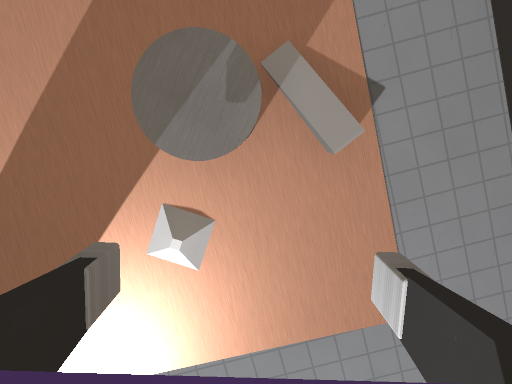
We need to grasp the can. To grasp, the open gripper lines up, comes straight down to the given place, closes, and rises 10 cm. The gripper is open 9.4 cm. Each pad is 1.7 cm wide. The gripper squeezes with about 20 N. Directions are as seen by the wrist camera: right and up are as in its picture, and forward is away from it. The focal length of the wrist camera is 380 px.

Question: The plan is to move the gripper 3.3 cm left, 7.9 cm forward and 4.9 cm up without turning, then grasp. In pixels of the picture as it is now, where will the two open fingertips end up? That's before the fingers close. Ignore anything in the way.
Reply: (112, 156) and (274, 162)

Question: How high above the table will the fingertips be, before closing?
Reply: 9.8 cm

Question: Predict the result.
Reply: It slips out as the fingers close.

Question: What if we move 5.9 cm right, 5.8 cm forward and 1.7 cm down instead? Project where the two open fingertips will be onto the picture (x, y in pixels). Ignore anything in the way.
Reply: (272, 277) and (450, 283)

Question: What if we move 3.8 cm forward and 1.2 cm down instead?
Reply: (149, 277) and (347, 283)

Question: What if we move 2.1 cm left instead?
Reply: (63, 268) and (315, 276)
